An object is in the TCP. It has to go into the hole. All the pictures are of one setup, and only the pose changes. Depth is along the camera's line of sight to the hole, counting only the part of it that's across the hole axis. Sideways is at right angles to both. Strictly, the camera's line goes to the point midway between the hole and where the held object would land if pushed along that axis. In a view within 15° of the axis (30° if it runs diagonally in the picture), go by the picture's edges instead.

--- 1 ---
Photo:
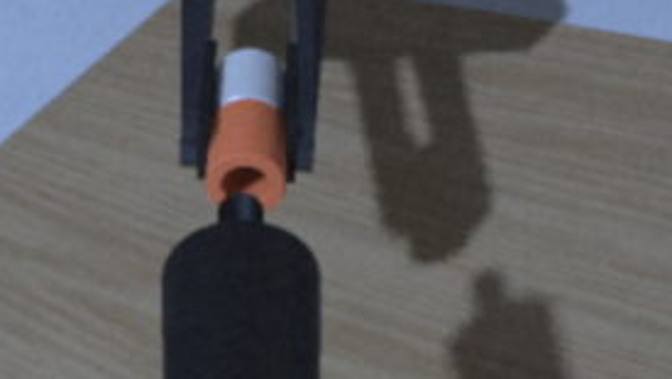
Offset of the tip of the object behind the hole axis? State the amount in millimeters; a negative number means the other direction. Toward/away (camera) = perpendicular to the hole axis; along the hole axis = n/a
-13.4
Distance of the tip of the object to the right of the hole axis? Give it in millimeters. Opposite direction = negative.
-0.7
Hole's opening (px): (245, 186)

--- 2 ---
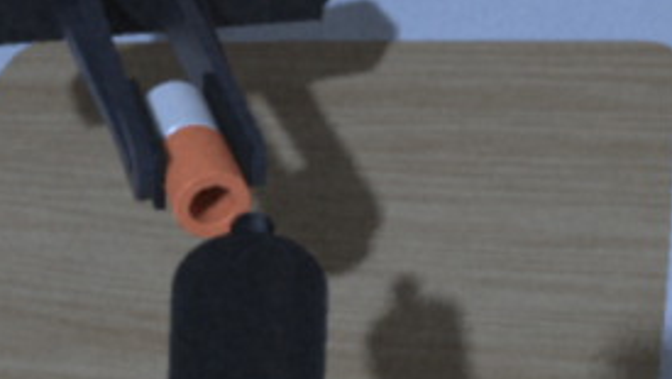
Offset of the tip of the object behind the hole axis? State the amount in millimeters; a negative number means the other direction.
-11.8
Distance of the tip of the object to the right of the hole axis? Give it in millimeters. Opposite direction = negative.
+4.8
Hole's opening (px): (212, 206)

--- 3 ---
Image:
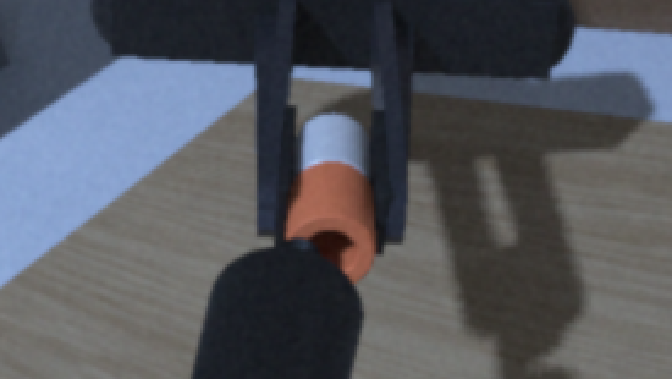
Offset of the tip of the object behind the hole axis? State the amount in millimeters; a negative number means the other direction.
+0.3
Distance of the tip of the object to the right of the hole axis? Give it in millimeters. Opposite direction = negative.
-5.5
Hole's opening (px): (330, 253)

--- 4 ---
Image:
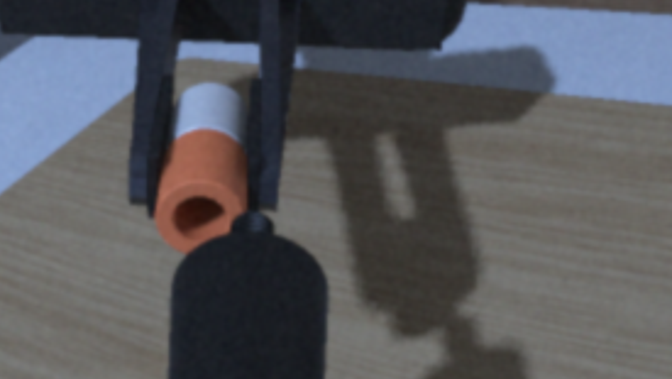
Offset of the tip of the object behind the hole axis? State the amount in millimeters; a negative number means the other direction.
+0.5
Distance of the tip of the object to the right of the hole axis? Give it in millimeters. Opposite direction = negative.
+8.8
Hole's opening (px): (200, 220)

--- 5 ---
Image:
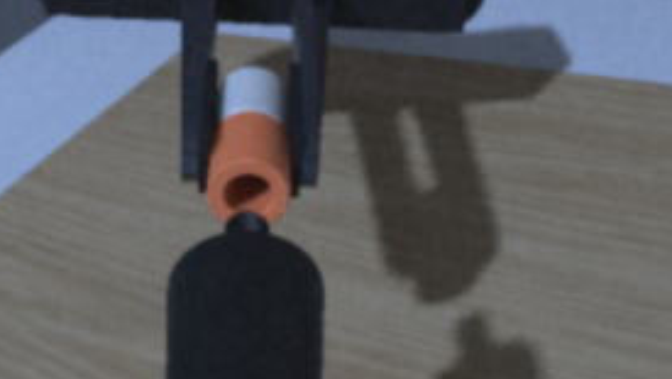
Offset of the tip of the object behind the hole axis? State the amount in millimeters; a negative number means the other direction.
-4.5
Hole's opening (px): (248, 196)
